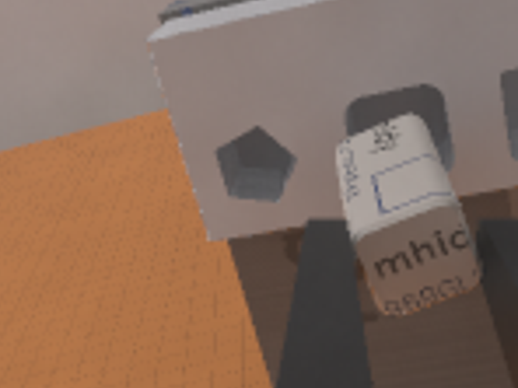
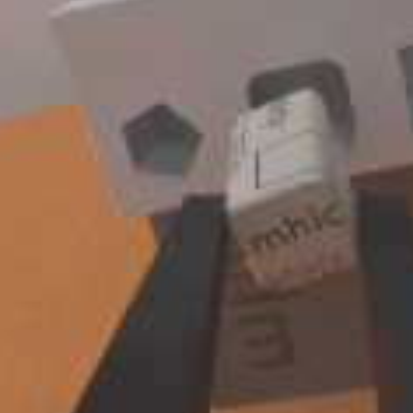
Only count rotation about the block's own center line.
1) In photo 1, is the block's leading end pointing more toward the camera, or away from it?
Away
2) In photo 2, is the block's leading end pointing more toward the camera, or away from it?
Away
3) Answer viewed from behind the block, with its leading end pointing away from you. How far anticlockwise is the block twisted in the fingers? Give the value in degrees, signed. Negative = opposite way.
24
